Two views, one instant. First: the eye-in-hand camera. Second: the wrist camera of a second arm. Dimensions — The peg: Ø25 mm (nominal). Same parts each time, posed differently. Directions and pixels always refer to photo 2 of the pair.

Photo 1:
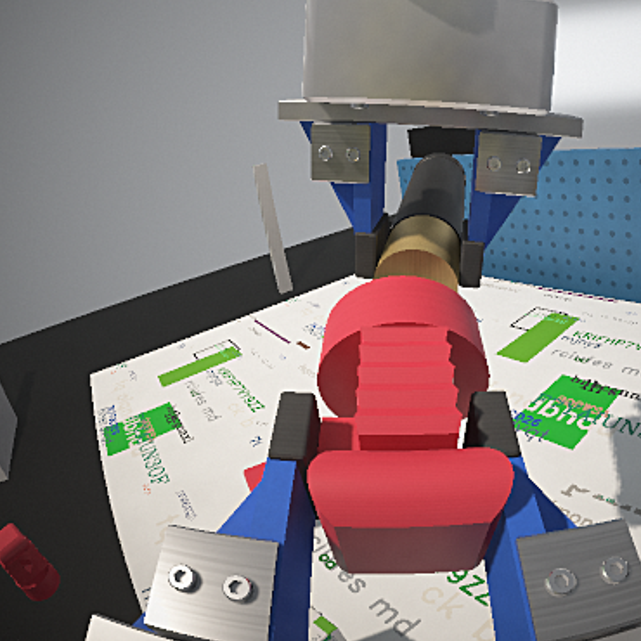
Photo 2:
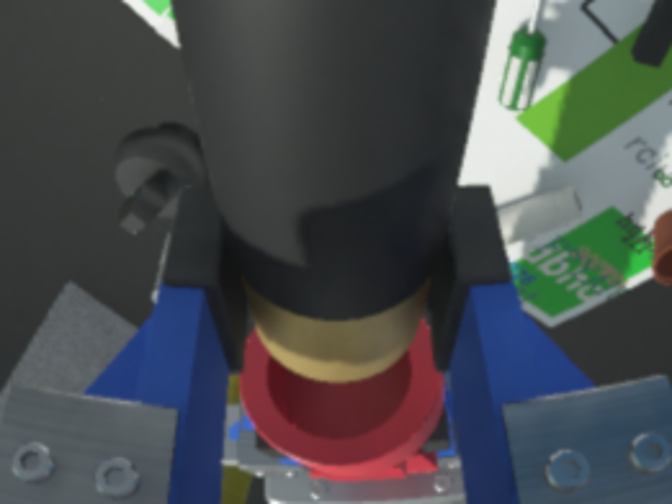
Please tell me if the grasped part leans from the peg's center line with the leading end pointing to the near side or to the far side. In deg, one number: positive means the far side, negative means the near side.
-3
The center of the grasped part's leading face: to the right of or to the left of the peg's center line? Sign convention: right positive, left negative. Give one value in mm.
-0.2
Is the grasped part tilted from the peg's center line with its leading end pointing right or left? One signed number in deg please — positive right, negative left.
-9
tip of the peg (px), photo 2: (337, 304)

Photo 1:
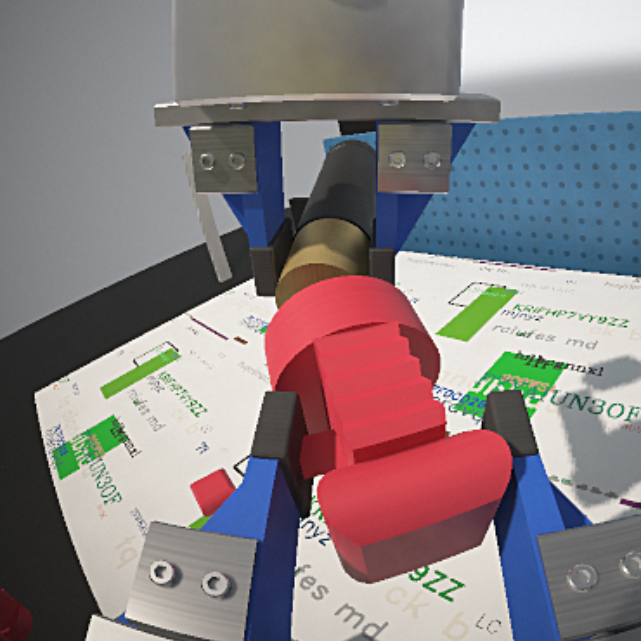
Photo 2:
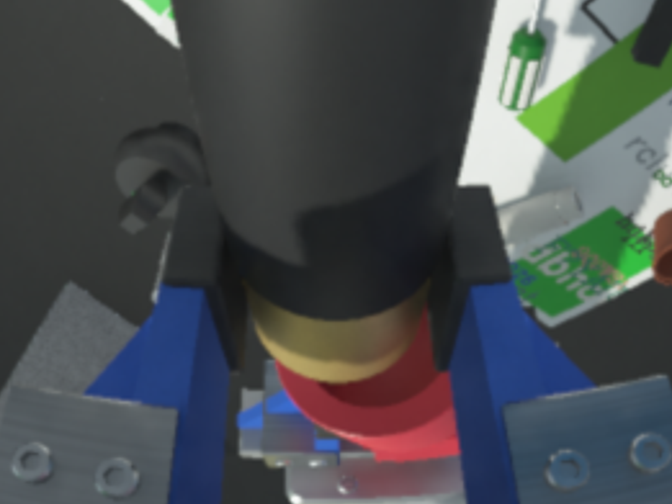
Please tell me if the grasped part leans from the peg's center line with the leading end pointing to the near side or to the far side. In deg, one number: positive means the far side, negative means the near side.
-4
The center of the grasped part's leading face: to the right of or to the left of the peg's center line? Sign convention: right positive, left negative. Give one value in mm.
6.4
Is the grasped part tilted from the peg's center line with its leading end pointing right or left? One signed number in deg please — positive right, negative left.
-19
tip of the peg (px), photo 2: (337, 304)
